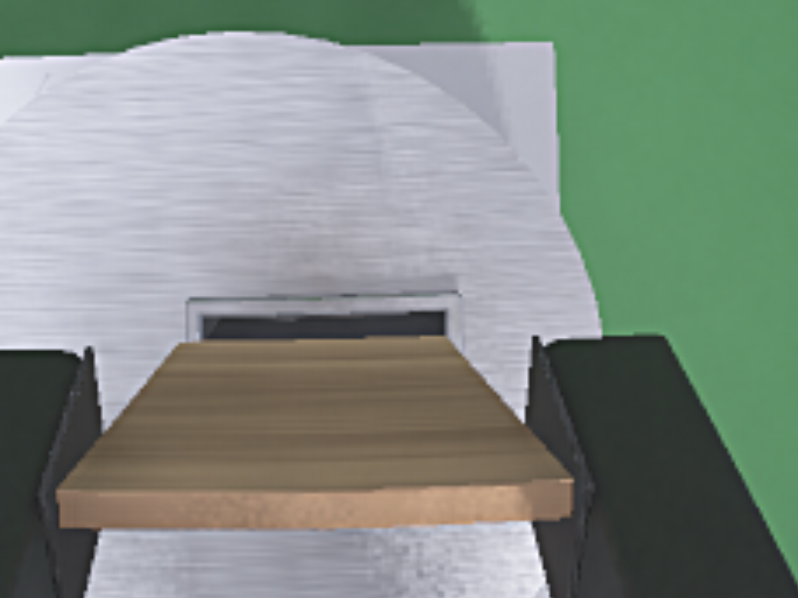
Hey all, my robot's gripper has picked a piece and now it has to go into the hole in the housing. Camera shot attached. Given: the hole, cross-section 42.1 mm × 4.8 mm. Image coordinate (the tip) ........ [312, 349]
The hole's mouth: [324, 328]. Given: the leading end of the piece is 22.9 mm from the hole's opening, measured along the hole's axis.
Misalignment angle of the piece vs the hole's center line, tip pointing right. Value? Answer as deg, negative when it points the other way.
0
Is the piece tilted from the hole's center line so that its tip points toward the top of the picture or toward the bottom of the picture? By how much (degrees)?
0°
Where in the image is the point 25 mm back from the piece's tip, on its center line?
[313, 378]
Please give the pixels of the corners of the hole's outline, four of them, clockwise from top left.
[202, 317], [446, 311], [446, 338], [202, 344]
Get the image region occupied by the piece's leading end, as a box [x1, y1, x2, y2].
[179, 335, 445, 362]
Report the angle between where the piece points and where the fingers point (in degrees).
22
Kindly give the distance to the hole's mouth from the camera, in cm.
19.3 cm
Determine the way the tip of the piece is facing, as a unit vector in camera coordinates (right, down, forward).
[0.06, 0.03, 1.00]
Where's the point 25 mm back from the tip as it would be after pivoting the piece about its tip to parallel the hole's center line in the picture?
[313, 378]
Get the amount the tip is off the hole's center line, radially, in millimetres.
2.1
